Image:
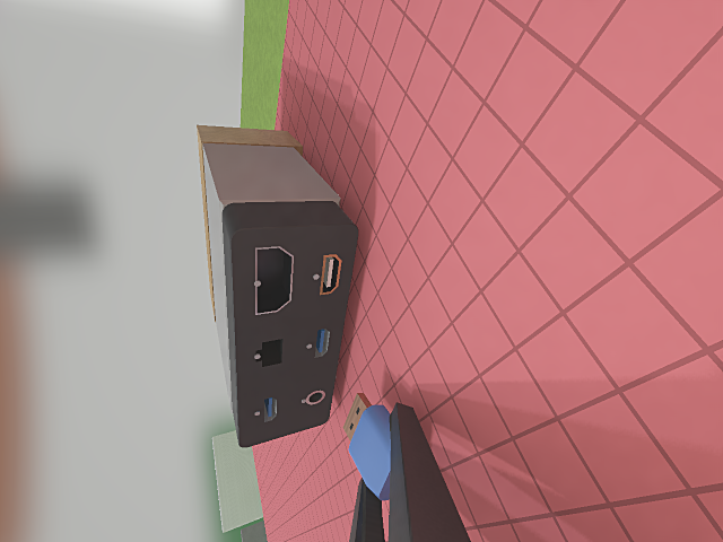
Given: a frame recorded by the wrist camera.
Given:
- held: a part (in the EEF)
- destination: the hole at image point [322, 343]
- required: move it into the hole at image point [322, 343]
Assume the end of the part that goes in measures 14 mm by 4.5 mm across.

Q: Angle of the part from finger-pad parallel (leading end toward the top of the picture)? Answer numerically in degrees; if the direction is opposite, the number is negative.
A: -3
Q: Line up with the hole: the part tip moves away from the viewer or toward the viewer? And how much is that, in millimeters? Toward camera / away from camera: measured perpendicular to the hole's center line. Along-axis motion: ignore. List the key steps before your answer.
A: Leading end at (355, 409), hole at (322, 343)
Gap along the axis ≈ 27.3 mm
Pushed straight in, it lands at (328, 353)
Its miss has a component of 12.3 px away from the viewer
Scale that way ≈ 1.69 px/mm
Offset = 12.3 / 1.69 = 7.3 mm
Answer: Toward, 7.3 mm
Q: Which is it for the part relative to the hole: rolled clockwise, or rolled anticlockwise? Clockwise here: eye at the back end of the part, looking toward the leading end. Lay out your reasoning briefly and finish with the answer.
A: Across its leading end, its midline runs from (348, 426) to (362, 392)
Matched to the hole, that would run from (354, 425) to (356, 393)
So it's rolled about 19° clockwise
Answer: Clockwise
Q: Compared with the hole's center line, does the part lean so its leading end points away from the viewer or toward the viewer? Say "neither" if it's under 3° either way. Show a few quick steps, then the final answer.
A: If it were straight, the part would be seen about 59° from end-on
It's seen about 49° from end-on
Its back end leans 59 - 49 = 10° toward the viewer, so its leading end points away from the viewer
Answer: Away
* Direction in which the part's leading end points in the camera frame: [-0.45, -0.35, 0.82]
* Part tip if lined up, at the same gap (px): (349, 399)
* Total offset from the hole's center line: 7.3 mm
